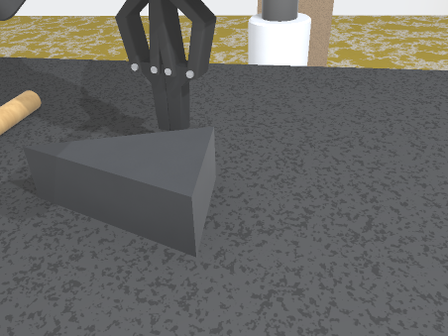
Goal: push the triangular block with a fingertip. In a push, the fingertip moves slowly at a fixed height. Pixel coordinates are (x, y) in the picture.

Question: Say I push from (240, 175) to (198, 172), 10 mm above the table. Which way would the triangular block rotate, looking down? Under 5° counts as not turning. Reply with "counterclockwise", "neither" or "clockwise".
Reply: counterclockwise
